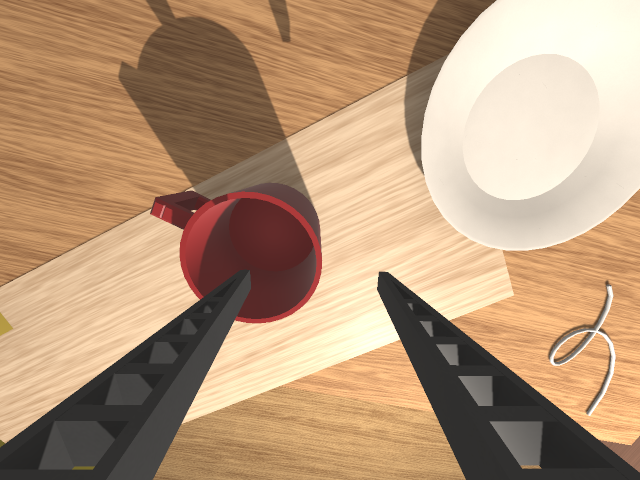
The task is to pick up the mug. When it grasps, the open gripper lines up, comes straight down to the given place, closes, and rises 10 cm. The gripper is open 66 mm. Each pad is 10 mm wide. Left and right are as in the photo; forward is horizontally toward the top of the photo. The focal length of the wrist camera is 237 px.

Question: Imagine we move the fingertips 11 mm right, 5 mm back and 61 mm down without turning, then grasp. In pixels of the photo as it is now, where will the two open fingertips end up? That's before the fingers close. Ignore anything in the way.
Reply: (286, 248) and (371, 249)

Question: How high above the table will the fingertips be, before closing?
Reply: 42 mm

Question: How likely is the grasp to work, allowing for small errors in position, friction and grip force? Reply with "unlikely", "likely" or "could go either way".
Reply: likely
